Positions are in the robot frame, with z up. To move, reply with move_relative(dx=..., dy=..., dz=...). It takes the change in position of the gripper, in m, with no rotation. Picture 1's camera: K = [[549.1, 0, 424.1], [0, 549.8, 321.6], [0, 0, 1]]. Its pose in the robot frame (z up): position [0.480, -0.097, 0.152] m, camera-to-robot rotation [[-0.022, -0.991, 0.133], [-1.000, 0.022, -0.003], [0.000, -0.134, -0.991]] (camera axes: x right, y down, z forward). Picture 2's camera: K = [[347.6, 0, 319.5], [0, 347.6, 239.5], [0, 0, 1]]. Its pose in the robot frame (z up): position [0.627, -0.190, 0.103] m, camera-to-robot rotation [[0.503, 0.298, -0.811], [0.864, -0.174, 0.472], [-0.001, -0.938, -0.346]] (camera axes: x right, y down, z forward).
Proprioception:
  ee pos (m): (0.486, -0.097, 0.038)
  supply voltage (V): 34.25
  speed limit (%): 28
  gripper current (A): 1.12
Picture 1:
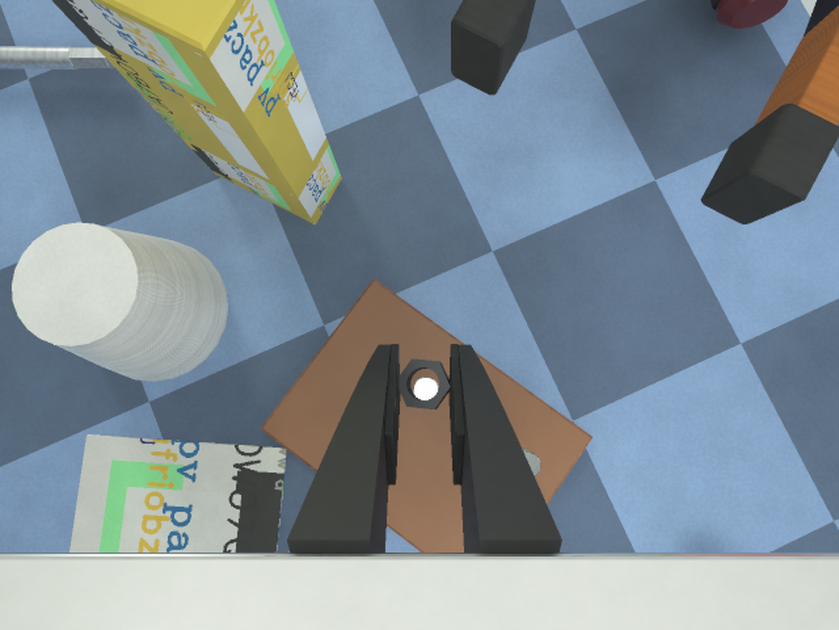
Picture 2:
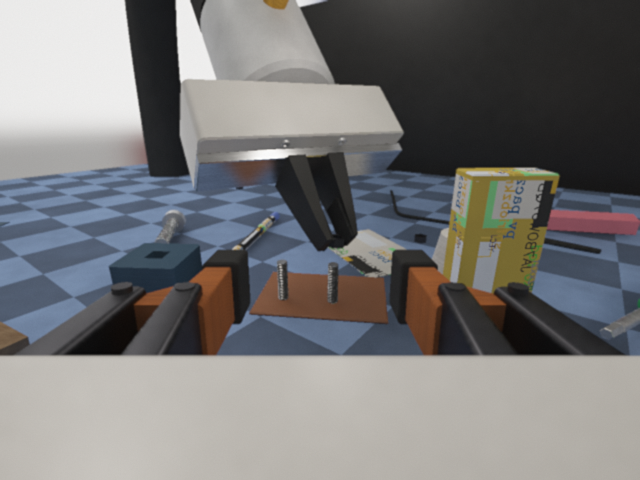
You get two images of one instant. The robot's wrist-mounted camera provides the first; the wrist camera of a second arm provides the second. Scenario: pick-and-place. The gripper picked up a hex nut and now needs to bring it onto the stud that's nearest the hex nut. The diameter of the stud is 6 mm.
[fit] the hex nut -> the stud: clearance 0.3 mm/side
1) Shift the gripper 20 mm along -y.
move_relative(dx=0.000, dy=-0.020, dz=0.000)
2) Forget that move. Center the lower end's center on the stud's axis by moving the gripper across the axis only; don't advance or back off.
move_relative(dx=-0.001, dy=0.000, dz=0.000)
